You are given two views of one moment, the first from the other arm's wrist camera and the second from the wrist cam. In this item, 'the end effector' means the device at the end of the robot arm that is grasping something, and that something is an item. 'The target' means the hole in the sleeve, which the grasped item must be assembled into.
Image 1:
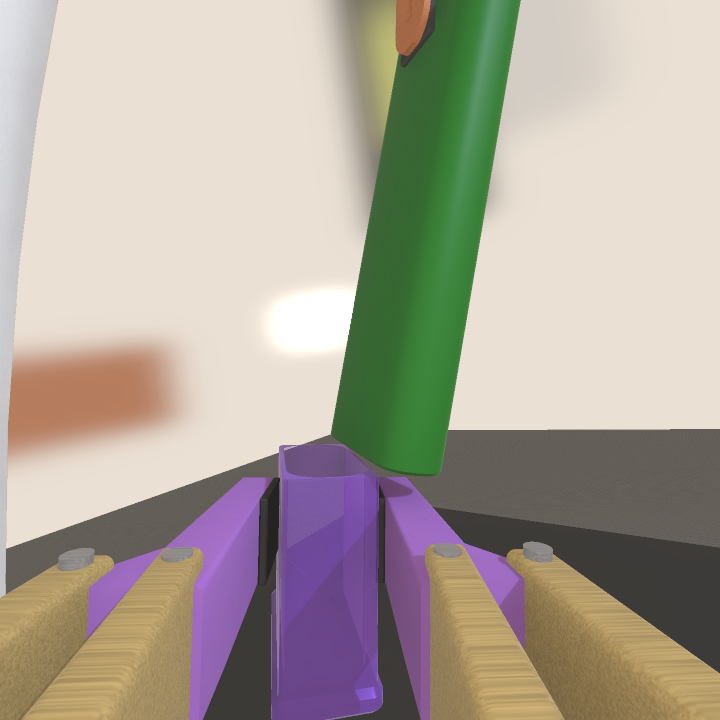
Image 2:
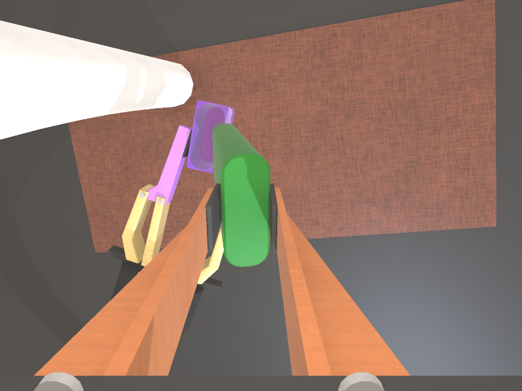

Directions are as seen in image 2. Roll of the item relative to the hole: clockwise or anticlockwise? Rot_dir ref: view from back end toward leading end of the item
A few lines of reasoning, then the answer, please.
Across its leading end, its midline runs from (214, 154) to (236, 153)
Matched to the hole, that would run from (214, 152) to (235, 156)
So it's rolled about 12° anticlockwise
Answer: anticlockwise

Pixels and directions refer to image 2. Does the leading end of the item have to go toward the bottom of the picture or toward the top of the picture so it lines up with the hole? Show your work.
Leading end at (225, 154), hole at (207, 137)
Gap along the axis ≈ 2.8 mm
Pushed straight in, it lands at (225, 153)
Its miss has a component of 16.3 px toward the bottom of the picture
Scale that way ≈ 1.29 px/mm
Offset = 16.3 / 1.29 = 12.6 mm
Answer: up

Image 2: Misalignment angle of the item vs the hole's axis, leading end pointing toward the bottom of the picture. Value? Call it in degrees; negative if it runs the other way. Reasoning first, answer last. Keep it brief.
Leading end at (225, 154)
50 mm back along its center line: (230, 167)
If it were straight, that would be at (218, 161)
The difference has a component of 6.6 px toward the bottom of the picture
At about 1.57 px/mm, that's 6.6 / 1.57 = 4.2 mm
Its back end leans asin(4.2 / 50) = 5° that way, so its leading end points toward the top of the picture
Answer: -5

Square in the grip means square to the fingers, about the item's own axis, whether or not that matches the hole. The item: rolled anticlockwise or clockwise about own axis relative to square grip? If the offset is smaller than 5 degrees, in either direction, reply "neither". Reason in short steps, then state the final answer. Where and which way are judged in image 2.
Across its leading end, its midline runs from (214, 154) to (236, 153)
Square in the fingers, that would run from (214, 154) to (236, 153)
So it's rolled about 0°
Answer: neither

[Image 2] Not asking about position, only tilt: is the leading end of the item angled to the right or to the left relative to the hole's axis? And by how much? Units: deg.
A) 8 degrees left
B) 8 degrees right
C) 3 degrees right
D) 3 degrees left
A
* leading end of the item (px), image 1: (378, 452)
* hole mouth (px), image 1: (320, 457)
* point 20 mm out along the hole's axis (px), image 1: (321, 394)
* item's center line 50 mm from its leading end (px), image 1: (406, 290)
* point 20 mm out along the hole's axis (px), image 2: (203, 138)
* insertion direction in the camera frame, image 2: [-0.02, -0.20, 0.98]
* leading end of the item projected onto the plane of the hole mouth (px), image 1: (378, 462)

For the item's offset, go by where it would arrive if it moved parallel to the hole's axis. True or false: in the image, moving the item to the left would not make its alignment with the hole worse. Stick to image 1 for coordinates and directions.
True

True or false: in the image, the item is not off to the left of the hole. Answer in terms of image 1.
True

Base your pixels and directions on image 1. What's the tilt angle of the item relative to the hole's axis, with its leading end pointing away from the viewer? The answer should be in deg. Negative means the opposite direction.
+1

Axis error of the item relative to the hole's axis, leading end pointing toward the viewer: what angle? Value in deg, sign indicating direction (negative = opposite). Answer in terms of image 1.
-1
